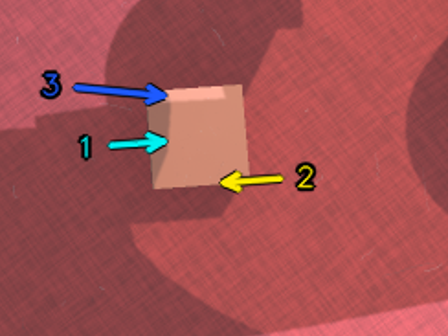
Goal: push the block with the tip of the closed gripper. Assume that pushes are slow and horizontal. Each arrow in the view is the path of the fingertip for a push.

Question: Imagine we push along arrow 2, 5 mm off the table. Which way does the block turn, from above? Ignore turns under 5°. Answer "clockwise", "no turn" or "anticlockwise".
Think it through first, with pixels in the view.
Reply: The push goes from (280, 178) to (223, 182).
In the view, it goes mostly left.
The center of mass is at (195, 138).
The push's line passes below the center of mass.
Pushing left, below the center of mass, turns it clockwise.
Answer: clockwise
